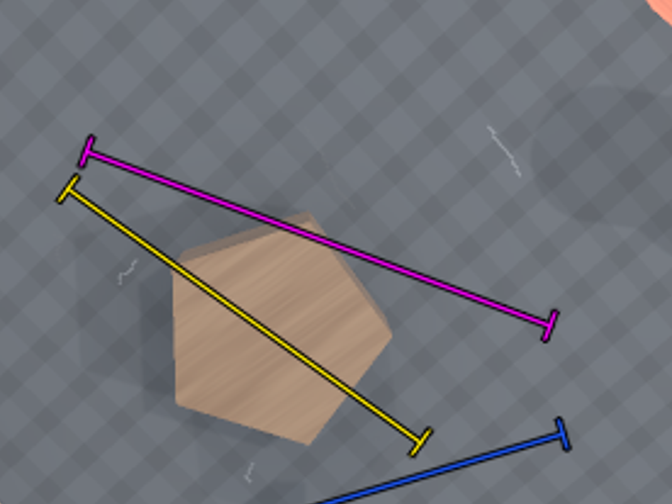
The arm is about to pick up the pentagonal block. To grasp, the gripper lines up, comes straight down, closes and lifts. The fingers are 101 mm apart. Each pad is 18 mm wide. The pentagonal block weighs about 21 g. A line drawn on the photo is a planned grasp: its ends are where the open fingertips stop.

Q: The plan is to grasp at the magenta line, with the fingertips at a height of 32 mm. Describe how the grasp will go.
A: The fingers miss it, and close on air.
